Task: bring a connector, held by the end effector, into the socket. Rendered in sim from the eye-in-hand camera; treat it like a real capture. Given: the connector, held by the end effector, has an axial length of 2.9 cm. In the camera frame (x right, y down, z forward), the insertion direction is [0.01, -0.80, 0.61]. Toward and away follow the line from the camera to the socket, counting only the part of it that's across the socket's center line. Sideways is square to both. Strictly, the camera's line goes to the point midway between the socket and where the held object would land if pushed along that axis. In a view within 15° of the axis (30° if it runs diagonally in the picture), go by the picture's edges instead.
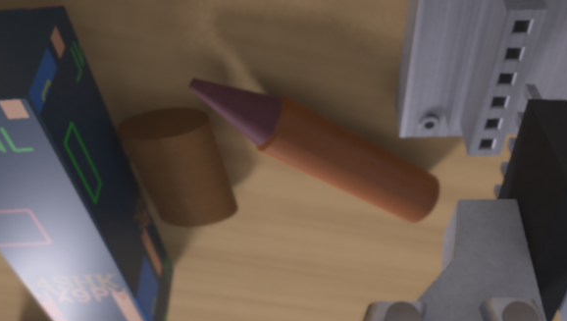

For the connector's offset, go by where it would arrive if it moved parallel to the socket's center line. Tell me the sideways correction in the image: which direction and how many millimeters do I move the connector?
Right, 2.0 mm

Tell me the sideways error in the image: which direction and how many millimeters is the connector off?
Left, 2.0 mm

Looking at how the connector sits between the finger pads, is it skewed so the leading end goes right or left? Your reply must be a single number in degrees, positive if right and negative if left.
+2

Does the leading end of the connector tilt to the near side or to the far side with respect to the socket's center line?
Far side

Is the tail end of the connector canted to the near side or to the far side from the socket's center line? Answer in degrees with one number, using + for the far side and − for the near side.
-10

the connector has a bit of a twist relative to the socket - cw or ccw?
cw

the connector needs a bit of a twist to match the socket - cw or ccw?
ccw

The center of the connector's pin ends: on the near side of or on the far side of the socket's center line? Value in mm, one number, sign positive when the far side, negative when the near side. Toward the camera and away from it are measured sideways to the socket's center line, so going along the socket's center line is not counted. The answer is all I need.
+7.3

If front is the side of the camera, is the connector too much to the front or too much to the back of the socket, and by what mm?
Too much to the back, 7.3 mm.

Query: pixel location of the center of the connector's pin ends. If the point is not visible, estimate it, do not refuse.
(508, 153)

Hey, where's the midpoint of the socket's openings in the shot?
(503, 91)

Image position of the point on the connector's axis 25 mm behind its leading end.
(547, 252)

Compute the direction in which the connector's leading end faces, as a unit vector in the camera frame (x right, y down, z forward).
[0.04, -0.67, 0.74]

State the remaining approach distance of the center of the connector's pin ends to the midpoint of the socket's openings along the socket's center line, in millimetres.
7.7 mm

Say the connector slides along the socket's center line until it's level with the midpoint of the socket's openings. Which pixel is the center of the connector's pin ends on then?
(500, 123)

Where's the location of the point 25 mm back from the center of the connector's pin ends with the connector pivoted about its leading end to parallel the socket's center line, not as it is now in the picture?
(543, 272)

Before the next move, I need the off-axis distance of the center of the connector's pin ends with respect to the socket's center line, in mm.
7.5 mm
